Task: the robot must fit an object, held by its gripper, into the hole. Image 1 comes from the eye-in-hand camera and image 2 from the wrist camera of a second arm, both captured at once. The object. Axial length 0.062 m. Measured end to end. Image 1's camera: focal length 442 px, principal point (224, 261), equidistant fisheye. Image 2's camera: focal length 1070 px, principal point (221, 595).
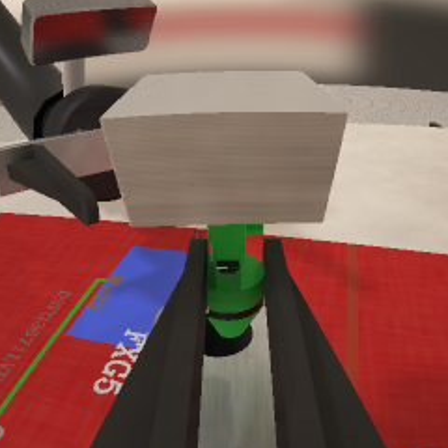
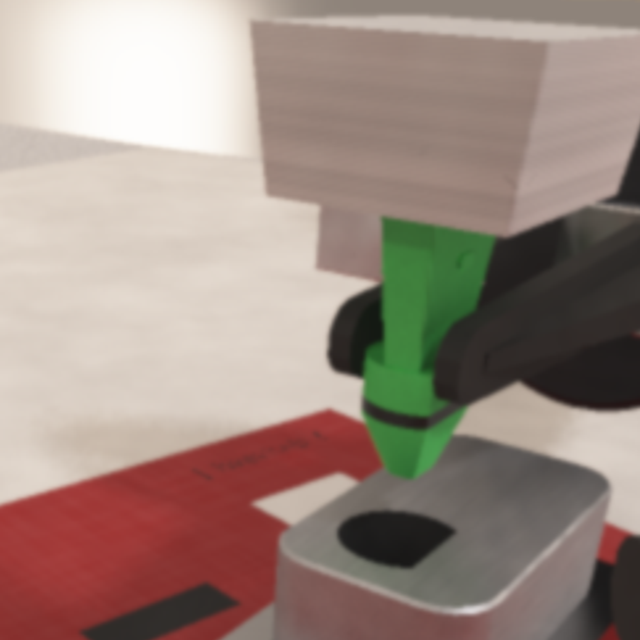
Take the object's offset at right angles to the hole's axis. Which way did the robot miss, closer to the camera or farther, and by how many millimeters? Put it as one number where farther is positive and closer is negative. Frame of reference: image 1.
-7 mm

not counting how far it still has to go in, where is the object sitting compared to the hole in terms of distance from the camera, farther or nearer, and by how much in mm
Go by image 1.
nearer, 7 mm

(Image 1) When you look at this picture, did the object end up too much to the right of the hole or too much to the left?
right

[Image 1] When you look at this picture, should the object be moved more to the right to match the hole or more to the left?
left

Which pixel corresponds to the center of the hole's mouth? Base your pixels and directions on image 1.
(219, 333)

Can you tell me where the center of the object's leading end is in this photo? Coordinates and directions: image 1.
(229, 327)

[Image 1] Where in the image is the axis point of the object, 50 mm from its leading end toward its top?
(225, 142)

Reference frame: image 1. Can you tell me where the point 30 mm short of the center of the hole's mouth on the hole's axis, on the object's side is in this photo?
(215, 243)

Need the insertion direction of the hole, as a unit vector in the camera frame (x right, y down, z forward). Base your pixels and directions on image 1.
[0.03, 0.84, 0.54]

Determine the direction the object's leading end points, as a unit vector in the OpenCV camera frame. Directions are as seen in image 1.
[0.03, 0.84, 0.54]

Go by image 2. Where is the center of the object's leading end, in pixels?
(410, 469)

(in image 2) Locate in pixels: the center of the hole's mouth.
(400, 538)

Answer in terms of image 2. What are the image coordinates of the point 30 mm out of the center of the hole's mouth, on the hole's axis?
(425, 349)

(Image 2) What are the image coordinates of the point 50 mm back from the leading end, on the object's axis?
(456, 124)

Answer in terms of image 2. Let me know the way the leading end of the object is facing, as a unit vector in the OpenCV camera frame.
[-0.03, 0.86, 0.51]

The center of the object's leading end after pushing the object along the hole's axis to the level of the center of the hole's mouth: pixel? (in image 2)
(403, 516)

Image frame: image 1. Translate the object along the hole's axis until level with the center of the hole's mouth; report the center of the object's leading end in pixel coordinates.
(230, 350)
